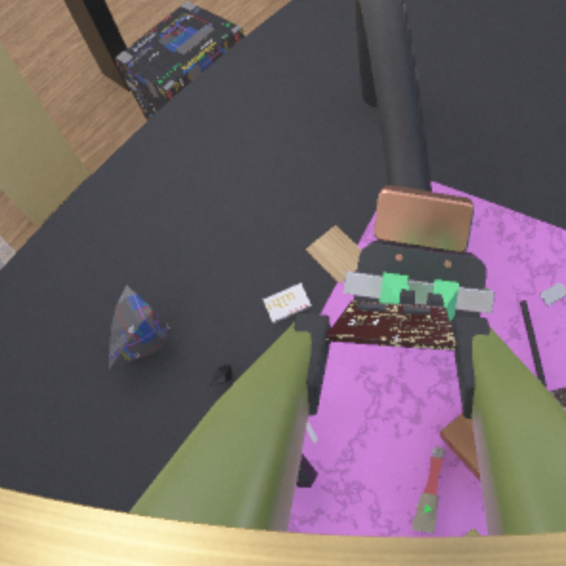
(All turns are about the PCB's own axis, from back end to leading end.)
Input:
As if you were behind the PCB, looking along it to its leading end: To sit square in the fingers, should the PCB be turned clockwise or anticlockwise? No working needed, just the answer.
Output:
Anticlockwise
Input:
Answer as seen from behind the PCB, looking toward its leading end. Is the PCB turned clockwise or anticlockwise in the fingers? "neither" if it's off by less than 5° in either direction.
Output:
neither
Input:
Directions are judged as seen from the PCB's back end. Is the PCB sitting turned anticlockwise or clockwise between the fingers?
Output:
Clockwise
